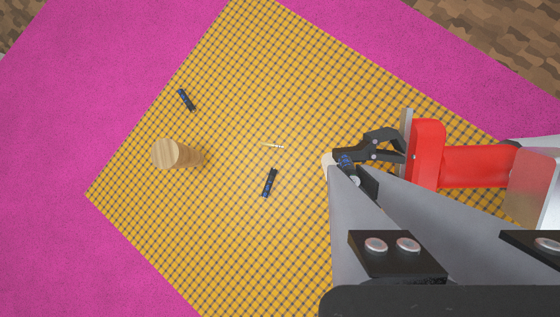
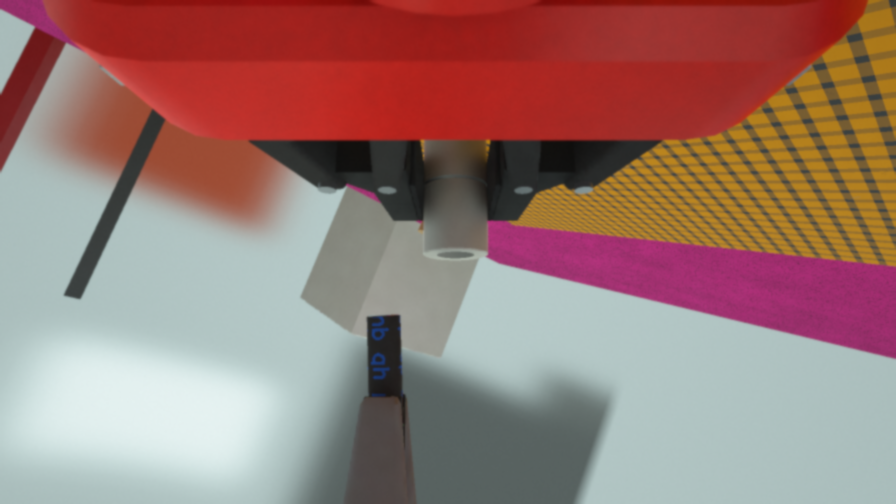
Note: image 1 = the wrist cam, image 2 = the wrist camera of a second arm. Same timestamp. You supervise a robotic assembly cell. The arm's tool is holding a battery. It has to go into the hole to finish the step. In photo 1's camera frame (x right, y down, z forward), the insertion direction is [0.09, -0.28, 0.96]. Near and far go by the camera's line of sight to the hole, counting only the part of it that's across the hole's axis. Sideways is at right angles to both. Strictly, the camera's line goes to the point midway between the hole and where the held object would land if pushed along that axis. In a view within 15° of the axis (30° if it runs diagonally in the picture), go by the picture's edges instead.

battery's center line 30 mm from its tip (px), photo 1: (349, 173)
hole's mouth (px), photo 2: (455, 255)
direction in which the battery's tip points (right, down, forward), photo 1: [0.14, -0.32, 0.94]

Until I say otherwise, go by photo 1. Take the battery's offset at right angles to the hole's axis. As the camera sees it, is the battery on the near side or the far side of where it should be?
the near side

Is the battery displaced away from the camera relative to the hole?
No
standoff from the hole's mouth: 19 mm
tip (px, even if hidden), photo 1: (344, 160)

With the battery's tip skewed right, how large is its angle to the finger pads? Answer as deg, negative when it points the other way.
+8
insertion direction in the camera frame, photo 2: [0.00, -0.99, 0.17]
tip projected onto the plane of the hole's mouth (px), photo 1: (340, 154)
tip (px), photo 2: (383, 314)

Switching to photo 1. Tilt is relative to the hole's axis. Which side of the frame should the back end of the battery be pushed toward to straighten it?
Right

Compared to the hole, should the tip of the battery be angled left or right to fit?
Left.
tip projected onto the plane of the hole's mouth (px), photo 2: (385, 254)
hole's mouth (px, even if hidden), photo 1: (337, 177)

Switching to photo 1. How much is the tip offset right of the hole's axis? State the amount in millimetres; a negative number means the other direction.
+13

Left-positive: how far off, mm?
-13 mm
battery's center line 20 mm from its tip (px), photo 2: (385, 380)
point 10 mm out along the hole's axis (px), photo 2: (455, 285)
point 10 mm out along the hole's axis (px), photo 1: (338, 180)

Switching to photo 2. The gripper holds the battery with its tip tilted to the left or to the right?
The tip is tilted to the left.

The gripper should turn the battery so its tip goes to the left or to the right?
So the tip goes to the right.
